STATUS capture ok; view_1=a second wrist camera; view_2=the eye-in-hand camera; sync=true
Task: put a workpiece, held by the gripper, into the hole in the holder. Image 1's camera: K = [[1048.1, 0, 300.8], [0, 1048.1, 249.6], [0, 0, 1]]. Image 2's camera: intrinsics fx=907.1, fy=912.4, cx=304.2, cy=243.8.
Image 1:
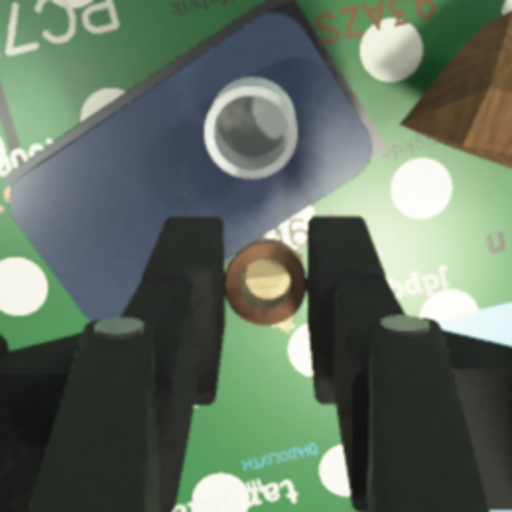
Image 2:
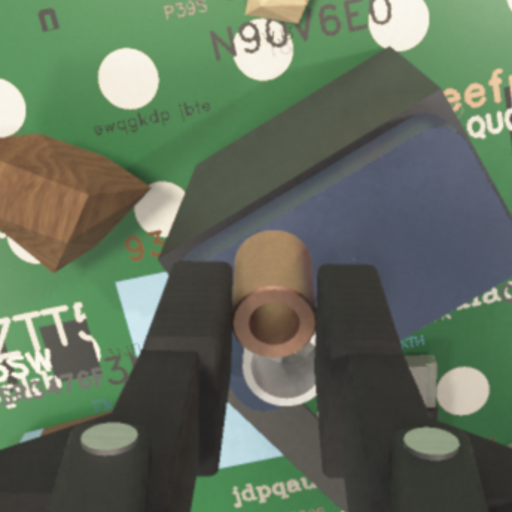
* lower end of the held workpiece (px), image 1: (268, 276)
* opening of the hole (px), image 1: (251, 133)
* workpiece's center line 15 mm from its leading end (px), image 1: (265, 283)
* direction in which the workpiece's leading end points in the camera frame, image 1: [-0.01, -0.05, 1.00]
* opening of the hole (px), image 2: (286, 366)
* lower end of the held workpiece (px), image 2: (273, 264)
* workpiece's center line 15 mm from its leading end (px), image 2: (274, 318)
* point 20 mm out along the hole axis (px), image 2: (287, 424)
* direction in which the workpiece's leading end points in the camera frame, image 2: [-0.04, -0.48, 0.87]
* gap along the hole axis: 9.1 mm
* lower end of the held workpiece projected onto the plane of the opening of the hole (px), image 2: (273, 246)
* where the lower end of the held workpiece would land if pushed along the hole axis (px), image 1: (268, 261)
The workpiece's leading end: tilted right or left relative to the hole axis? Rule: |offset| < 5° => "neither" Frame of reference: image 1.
neither
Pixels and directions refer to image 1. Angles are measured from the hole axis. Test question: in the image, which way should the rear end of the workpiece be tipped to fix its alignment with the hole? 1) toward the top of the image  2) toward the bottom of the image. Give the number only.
2
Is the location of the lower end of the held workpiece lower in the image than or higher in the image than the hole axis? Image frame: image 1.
lower
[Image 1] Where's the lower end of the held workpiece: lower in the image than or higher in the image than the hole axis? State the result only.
lower
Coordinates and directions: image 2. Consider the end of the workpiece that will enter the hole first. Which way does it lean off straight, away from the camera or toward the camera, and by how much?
Toward the camera, 11°
